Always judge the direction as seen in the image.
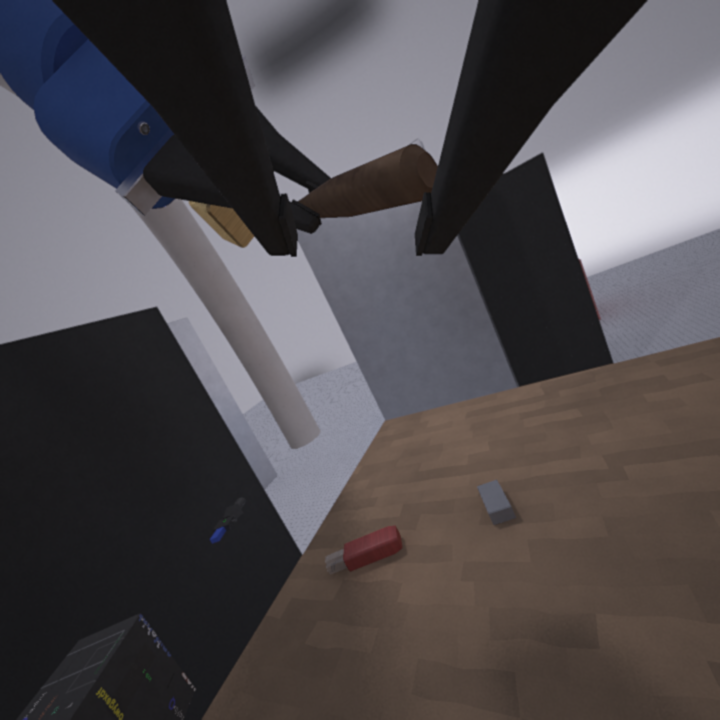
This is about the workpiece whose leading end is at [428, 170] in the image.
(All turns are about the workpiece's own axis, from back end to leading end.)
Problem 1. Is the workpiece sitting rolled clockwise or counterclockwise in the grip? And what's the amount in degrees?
counterclockwise, 4°
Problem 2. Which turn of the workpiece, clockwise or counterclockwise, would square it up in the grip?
clockwise
